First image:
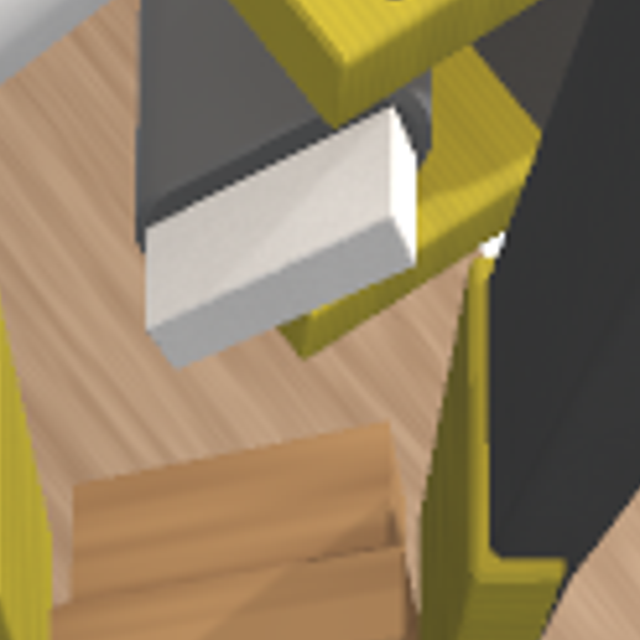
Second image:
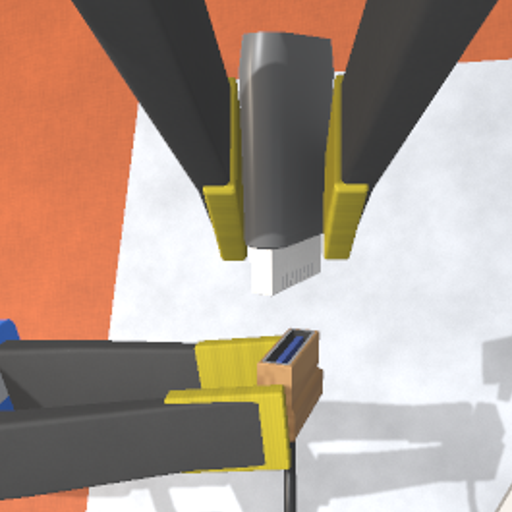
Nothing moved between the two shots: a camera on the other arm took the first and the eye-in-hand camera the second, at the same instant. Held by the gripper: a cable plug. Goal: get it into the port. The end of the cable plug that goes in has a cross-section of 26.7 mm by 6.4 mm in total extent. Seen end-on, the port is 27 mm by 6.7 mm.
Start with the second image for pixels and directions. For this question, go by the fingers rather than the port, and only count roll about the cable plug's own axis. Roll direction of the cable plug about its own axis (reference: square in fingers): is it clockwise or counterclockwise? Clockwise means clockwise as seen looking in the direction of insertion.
clockwise

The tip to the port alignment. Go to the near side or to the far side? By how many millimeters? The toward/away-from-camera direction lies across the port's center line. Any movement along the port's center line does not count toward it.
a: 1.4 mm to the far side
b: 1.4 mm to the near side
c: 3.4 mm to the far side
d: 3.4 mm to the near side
c

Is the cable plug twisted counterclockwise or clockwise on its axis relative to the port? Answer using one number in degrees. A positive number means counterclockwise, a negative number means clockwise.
-13
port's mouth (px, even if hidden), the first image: (239, 487)
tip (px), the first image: (277, 299)
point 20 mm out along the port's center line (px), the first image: (242, 300)
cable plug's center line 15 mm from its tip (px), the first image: (278, 161)
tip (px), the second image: (287, 282)
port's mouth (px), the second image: (290, 345)
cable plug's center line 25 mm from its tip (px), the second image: (288, 180)
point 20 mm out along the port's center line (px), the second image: (290, 277)
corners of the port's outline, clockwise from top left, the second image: (292, 329), (312, 331), (287, 363), (264, 361)
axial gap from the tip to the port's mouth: 19.4 mm
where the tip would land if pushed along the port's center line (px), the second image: (287, 349)
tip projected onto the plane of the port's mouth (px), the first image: (274, 481)

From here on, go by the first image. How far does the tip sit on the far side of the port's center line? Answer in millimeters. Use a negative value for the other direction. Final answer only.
-0.6
